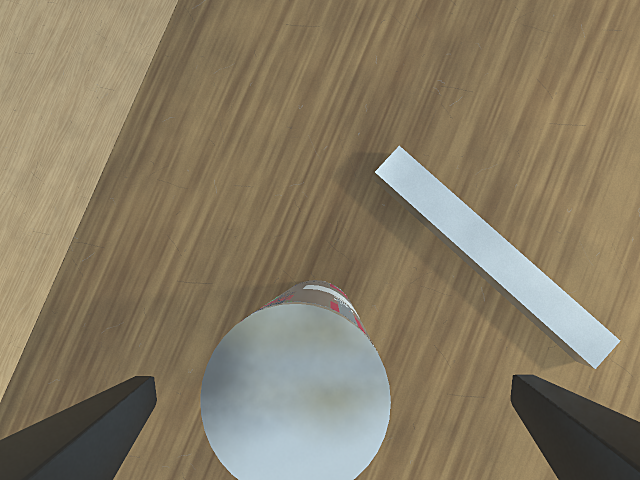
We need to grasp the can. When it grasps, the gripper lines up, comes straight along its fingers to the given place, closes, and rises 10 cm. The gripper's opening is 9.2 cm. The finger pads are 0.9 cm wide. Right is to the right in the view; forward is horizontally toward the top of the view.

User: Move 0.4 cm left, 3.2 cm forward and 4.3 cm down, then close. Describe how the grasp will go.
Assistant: It slips out as the fingers close.

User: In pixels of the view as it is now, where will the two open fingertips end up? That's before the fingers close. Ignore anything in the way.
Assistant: (202, 264) and (441, 261)
